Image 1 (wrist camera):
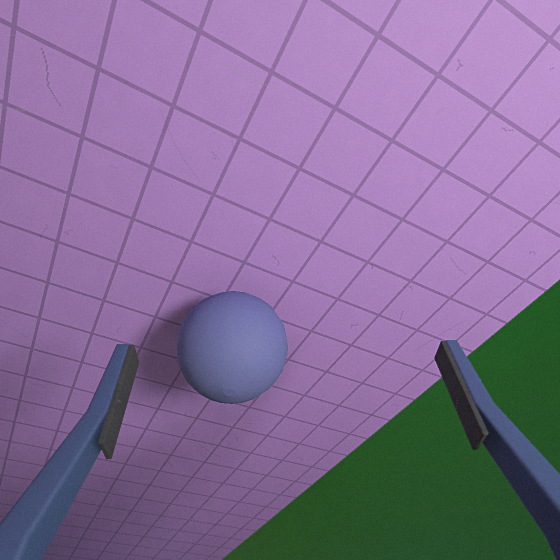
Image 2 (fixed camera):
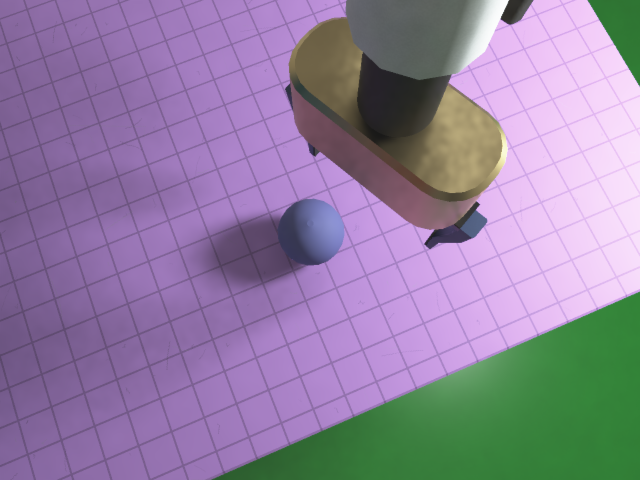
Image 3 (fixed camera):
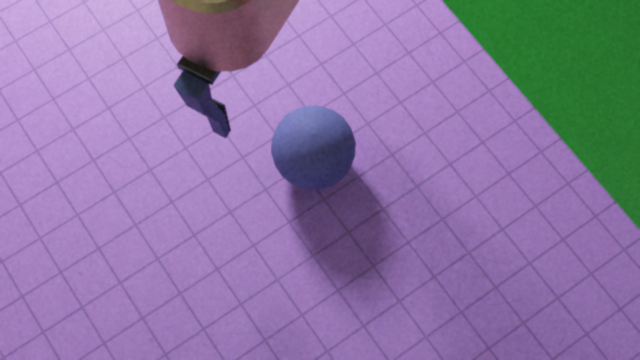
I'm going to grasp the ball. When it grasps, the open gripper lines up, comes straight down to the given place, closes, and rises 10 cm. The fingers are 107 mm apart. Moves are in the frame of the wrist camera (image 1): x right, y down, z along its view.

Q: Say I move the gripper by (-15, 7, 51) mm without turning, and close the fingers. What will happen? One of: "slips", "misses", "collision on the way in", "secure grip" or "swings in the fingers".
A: secure grip

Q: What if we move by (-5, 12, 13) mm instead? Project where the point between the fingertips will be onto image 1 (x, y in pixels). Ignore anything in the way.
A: (276, 377)

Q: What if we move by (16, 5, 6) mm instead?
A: (331, 362)

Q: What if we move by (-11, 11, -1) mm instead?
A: (259, 382)

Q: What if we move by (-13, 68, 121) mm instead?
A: (264, 423)
